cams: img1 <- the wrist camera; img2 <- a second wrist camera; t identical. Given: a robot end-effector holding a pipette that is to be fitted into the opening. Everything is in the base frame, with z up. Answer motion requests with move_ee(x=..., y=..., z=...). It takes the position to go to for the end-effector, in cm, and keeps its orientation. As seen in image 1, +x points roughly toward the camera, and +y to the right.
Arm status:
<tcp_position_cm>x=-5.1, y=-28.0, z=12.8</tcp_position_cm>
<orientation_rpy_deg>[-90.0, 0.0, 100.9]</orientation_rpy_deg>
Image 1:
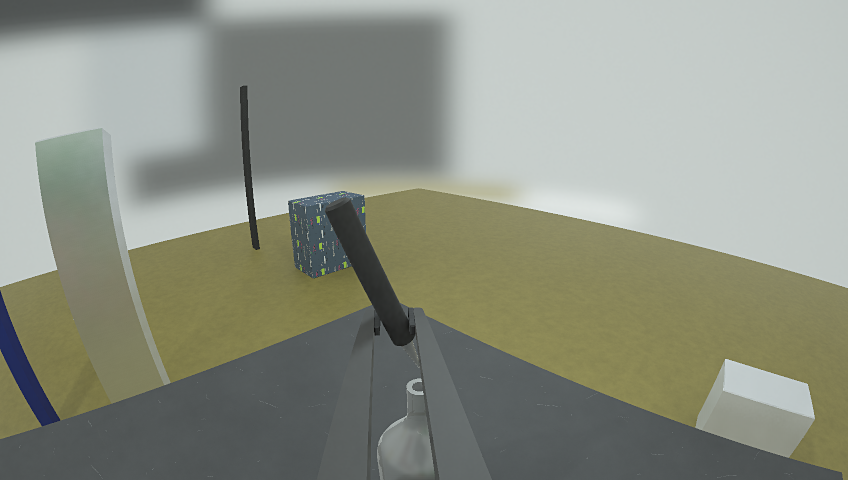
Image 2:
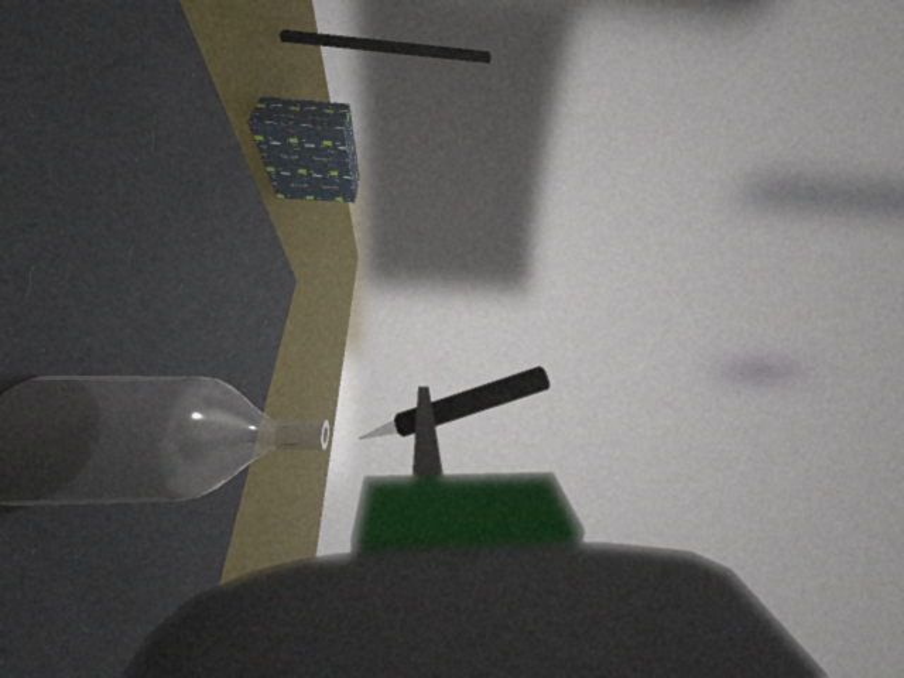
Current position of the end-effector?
x=-5.1, y=-28.0, z=12.8
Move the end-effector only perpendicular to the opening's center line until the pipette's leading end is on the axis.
move_ee(x=-5.4, y=-28.0, z=12.8)
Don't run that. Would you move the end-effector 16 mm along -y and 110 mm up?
move_ee(x=-5.1, y=-29.6, z=23.8)
